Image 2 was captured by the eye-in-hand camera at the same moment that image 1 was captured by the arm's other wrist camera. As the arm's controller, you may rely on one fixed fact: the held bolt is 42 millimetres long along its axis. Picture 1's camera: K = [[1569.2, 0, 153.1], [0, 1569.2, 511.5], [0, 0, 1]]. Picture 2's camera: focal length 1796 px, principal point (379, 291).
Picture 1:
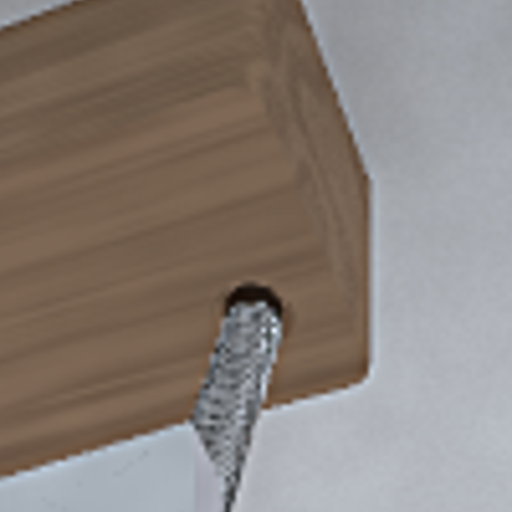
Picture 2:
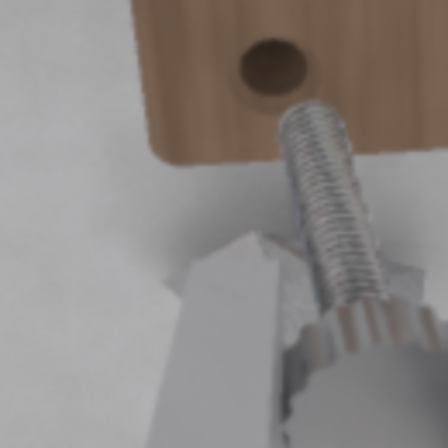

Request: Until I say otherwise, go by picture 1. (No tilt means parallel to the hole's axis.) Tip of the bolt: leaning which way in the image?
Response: Right

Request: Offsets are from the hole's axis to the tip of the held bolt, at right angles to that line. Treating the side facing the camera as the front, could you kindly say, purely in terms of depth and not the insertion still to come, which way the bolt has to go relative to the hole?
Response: Toward the back

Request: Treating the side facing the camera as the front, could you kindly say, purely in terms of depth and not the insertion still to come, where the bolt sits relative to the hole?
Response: In front of it

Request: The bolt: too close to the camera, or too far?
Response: Too close

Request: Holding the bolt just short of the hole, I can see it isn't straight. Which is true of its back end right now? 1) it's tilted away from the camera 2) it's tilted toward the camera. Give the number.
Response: 2

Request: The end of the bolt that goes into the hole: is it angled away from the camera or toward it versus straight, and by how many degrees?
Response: Away from the camera, 2°
